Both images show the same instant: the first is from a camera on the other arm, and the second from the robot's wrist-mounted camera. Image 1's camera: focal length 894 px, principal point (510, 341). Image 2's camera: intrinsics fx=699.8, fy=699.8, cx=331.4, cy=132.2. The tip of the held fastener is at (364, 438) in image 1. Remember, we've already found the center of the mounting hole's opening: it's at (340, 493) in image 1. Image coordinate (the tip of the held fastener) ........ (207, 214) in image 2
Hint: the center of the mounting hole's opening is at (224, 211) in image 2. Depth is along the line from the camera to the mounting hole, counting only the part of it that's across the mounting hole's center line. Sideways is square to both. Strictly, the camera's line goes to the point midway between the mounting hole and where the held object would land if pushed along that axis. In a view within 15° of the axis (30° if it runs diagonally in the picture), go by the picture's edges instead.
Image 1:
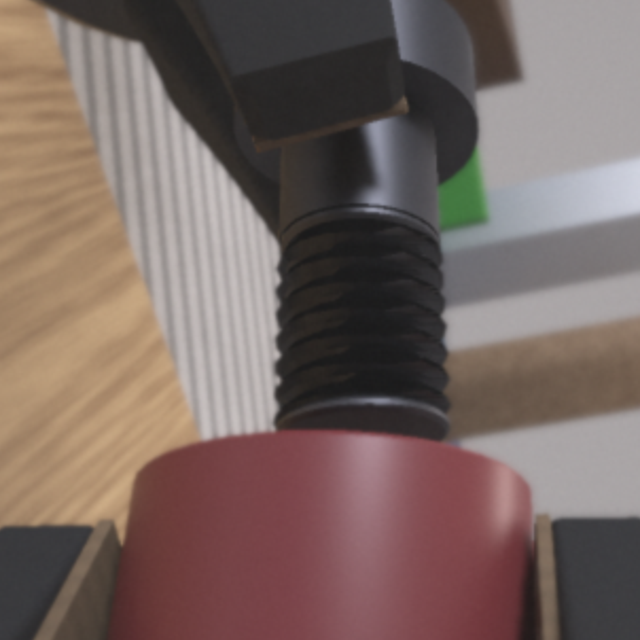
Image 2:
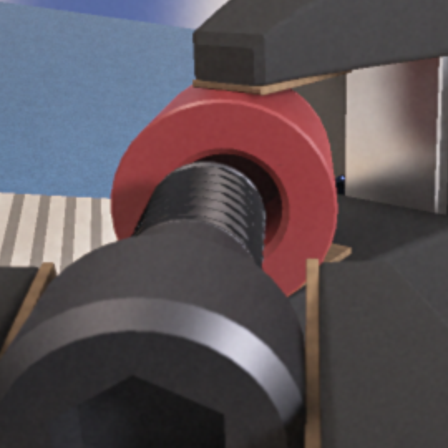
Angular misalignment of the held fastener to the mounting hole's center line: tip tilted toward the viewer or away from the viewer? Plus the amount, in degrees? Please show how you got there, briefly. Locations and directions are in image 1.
Tip at (364, 438)
30 mm back along its center line: (359, 157)
If it were straight, that would be at (379, 160)
The difference has a component of 2.2 px toward the viewer
At about 5.93 px/mm, that's 2.2 / 5.93 = 0.4 mm
Its tail end leans asin(0.4 / 30) = 1° that way, so its tip points away from the viewer
=> 1° away
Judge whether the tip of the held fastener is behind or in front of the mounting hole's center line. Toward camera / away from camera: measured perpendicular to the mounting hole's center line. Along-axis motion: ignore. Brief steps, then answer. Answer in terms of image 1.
Image 1: tip at (364, 438), mounting hole at (340, 493)
Image 2: tip at (207, 214), mounting hole at (224, 211)
Let g be the gap along the axis, d the offset away from image 1's camera, and s the offset to the right in image 1
s ≈ 1.8 mm
In image 1 it looks 4.9 mm out along the axis: 0.96 g - 0.27 d = 4.9
In image 2 it looks -2.0 mm across the axis (right is positive): -0.88 d - 0.48 s = -2.0
Solving: g = 5.5 mm, d = 1.3 mm
=> Behind
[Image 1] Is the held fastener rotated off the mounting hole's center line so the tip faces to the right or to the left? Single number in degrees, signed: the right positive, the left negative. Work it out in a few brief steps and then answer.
Tip at (364, 438)
30 mm back along its center line: (359, 157)
If it were straight, that would be at (379, 160)
The difference has a component of 20.1 px to the left
At about 9.92 px/mm, that's 20.1 / 9.92 = 2.0 mm
Its tail end leans asin(2.0 / 30) = 4° that way, so its tip points to the right
=> 4
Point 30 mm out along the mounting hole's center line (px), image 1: (359, 195)
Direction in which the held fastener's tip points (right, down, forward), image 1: [0.08, 0.91, -0.40]
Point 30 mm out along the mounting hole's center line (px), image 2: (190, 312)
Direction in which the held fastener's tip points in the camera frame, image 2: [-0.06, -0.29, 0.95]
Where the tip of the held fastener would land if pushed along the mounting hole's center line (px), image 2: (212, 201)
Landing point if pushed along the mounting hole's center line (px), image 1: (360, 498)
